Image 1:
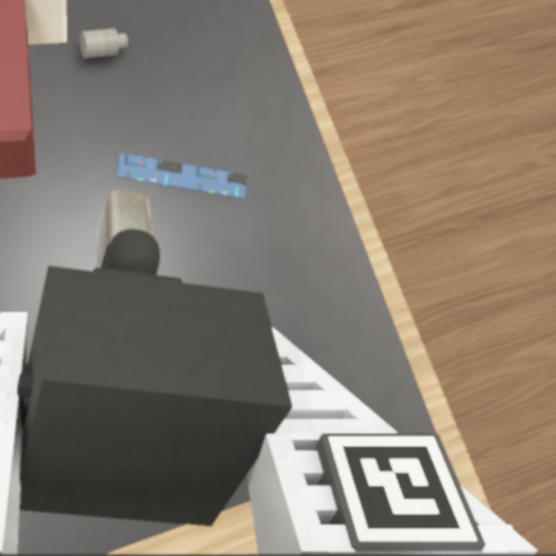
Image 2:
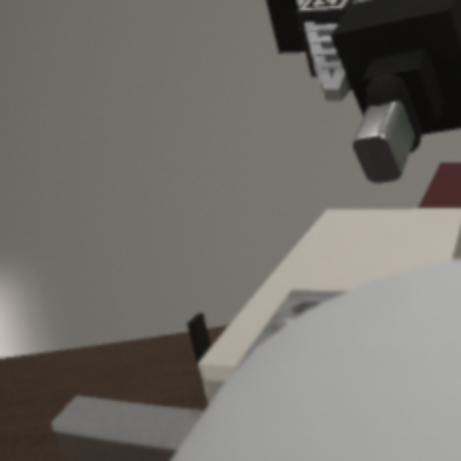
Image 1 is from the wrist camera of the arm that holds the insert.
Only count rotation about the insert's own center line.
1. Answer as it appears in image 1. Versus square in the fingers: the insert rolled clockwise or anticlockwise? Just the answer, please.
Clockwise
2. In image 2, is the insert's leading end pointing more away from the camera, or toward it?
Toward
